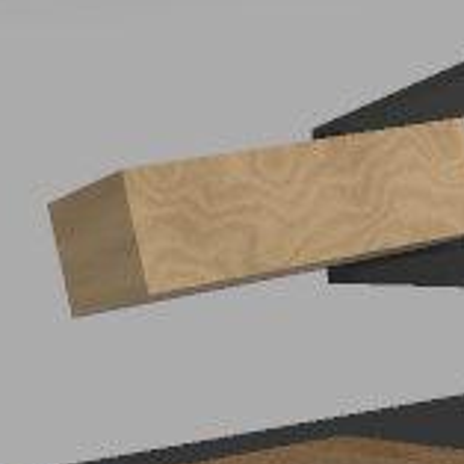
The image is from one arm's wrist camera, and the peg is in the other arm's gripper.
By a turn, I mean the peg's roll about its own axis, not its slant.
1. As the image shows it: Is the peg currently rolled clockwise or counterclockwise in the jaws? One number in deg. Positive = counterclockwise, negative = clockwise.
9.3
